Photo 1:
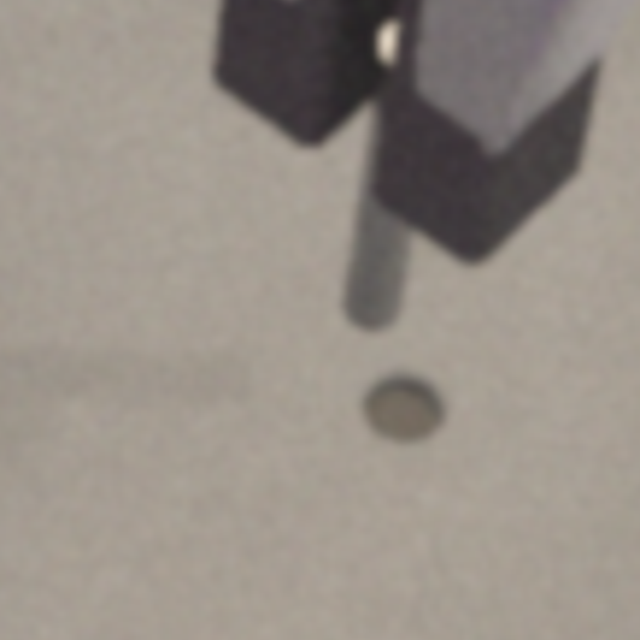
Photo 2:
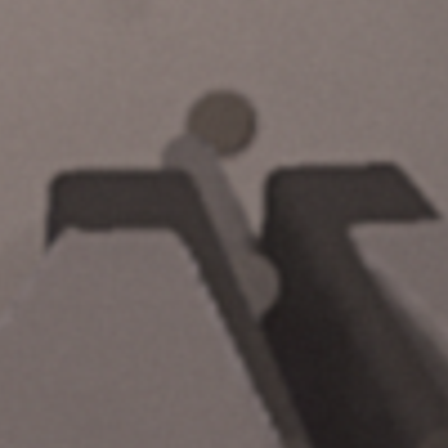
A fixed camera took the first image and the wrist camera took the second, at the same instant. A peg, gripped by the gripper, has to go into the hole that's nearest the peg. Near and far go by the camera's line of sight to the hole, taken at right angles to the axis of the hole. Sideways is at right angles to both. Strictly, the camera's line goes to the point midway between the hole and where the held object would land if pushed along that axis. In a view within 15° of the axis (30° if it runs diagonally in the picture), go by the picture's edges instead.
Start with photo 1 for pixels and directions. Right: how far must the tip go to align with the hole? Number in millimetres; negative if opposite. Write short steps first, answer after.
Tip at (371, 306), hole at (403, 406)
Gap along the axis ≈ 8.6 mm
Pushed straight in, it lands at (360, 379)
Its miss has a component of 46.8 px left
Scale that way ≈ 14.64 px/mm
Offset = 46.8 / 14.64 = 3.2 mm
Answer: 3.2

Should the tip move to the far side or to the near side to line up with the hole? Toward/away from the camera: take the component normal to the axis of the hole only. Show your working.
Photo 1: tip at (371, 306), hole at (403, 406)
Photo 2: tip at (188, 160), hole at (221, 126)
Let g be the gap along the axis, d the offset away from photo 1's camera, and s the offset to the right in photo 1
s ≈ -3.2 mm
In photo 1 it looks 6.2 mm out along the axis: 0.57 g + 0.82 d + 0.01 s = 6.2
In photo 2 it looks 1.0 mm out along the axis: 0.28 g - 0.96 d - 0.06 s = 1.0
Solving: g = 8.6 mm, d = 1.7 mm
Answer: Near side
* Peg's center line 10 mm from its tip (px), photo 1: (385, 218)
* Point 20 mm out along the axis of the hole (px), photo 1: (432, 233)
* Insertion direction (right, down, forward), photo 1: [-0.05, 0.60, 0.80]
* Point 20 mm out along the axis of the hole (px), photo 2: (260, 198)
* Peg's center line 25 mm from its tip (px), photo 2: (235, 267)
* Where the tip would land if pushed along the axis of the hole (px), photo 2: (175, 131)
